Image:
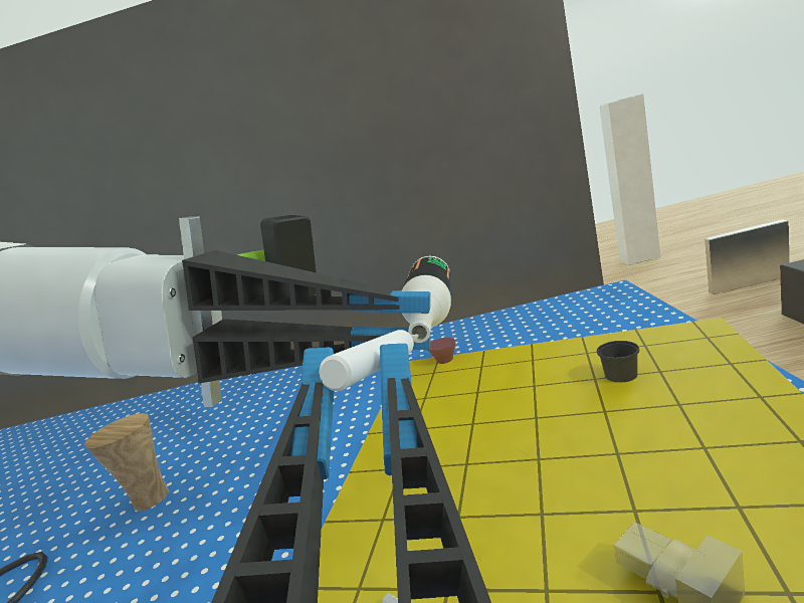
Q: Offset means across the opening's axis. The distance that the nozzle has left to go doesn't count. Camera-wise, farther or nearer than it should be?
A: Nearer
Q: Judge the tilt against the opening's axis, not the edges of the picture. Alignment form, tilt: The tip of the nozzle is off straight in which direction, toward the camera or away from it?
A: The tip is off straight by 7.0° away from the camera.
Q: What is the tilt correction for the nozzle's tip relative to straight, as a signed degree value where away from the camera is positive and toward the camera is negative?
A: -7.0°
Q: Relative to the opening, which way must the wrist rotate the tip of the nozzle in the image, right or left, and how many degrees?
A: Left, 16.5 degrees
